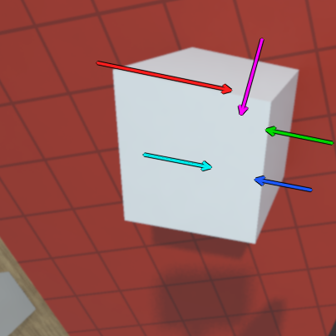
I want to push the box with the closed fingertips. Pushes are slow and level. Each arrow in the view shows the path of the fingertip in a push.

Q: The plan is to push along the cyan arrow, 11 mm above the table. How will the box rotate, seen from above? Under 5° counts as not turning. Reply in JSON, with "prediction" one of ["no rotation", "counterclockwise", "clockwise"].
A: {"prediction": "counterclockwise"}
